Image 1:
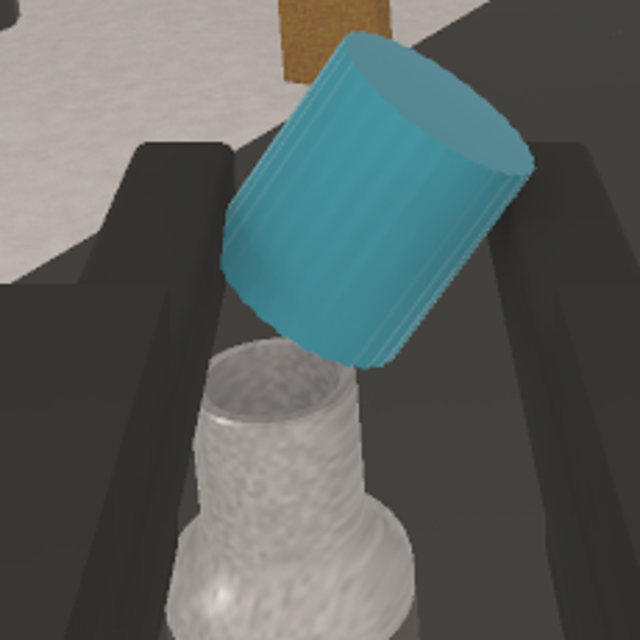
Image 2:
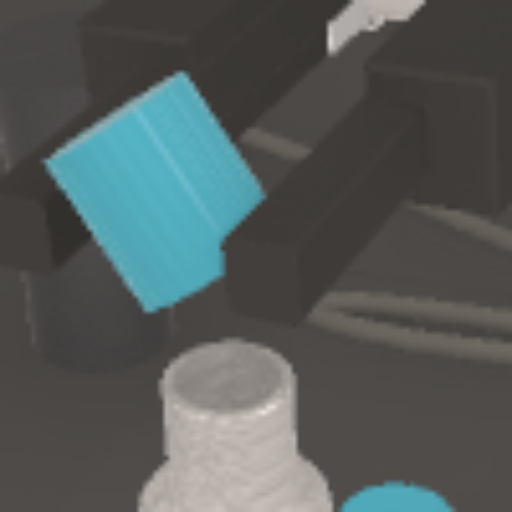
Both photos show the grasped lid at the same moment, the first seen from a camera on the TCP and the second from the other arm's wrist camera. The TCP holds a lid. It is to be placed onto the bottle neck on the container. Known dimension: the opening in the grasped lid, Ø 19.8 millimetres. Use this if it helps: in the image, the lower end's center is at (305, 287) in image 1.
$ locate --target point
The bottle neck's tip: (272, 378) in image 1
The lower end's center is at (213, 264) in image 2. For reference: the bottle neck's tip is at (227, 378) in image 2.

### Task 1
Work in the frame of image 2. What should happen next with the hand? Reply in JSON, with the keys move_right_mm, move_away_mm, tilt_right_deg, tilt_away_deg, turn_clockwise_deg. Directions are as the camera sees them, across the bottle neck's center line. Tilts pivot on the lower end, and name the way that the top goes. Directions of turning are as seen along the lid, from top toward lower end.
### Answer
{"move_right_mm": 1.1, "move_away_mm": -8.4, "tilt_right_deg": 30, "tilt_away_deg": -23, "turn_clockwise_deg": 0}

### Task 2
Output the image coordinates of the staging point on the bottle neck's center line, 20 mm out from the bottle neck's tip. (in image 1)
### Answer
(257, 215)

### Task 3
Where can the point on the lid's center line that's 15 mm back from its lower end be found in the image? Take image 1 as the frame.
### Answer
(383, 179)

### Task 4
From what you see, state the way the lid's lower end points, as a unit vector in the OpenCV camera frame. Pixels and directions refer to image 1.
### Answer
[-0.55, 0.80, 0.23]

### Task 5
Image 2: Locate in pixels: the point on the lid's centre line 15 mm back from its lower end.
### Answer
(155, 178)

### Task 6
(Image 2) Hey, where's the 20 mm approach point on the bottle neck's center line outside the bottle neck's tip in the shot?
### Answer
(220, 262)

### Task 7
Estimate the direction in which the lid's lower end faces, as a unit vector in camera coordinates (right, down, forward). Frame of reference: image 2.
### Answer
[0.53, 0.82, 0.19]

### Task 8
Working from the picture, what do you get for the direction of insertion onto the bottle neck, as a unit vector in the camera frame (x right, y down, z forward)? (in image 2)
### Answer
[0.01, 0.84, 0.54]

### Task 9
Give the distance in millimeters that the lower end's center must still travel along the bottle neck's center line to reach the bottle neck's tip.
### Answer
14.3 mm

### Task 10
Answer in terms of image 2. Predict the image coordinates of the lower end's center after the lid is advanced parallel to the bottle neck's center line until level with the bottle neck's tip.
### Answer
(218, 345)

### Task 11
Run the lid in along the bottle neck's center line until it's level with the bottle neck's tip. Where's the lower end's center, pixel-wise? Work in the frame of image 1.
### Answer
(315, 407)

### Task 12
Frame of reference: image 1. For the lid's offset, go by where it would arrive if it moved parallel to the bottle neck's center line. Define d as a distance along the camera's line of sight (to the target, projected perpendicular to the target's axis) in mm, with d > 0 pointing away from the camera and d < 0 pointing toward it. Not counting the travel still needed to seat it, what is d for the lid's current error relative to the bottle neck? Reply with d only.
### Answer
-7.1
